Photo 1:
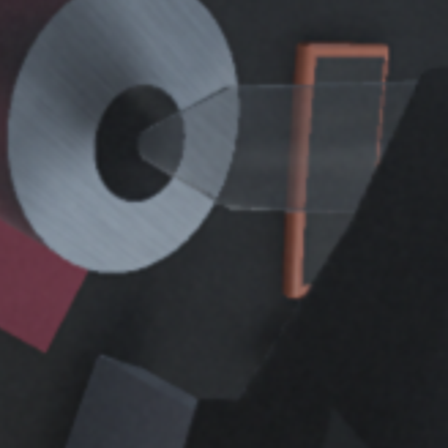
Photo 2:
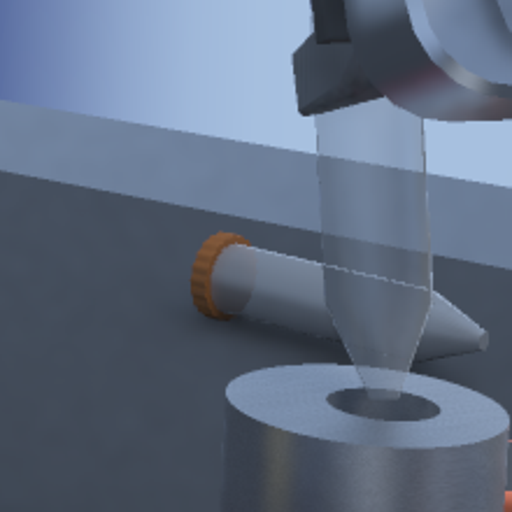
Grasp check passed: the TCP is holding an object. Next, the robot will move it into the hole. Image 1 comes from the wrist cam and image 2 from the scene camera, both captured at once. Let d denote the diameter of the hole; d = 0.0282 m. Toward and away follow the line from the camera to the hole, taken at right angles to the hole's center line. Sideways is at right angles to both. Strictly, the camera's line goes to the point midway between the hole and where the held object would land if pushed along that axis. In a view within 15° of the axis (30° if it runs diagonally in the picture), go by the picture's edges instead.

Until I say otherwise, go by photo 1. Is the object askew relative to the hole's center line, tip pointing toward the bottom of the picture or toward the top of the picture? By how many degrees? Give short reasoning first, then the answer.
Tip at [146, 145]
50 mm back along its center line: [338, 148]
If it were straight, that would be at [305, 196]
The difference has a component of 56.9 px toward the top of the picture
At about 4.89 px/mm, that's 56.9 / 4.89 = 11.6 mm
Its rear end leans asin(11.6 / 50) = 13° that way, so its tip points toward the bottom of the picture
Answer: 13° down
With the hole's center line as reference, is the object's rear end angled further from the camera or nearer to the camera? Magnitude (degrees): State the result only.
11° further
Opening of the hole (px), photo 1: [141, 143]
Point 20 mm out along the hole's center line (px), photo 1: [197, 162]
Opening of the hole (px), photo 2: [383, 404]
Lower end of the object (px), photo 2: [384, 399]
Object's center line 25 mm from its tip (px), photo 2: [378, 300]
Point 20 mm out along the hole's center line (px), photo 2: [387, 327]
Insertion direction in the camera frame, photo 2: [-0.03, 0.99, 0.11]
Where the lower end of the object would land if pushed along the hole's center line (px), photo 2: [383, 403]
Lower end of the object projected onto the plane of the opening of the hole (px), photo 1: [143, 144]
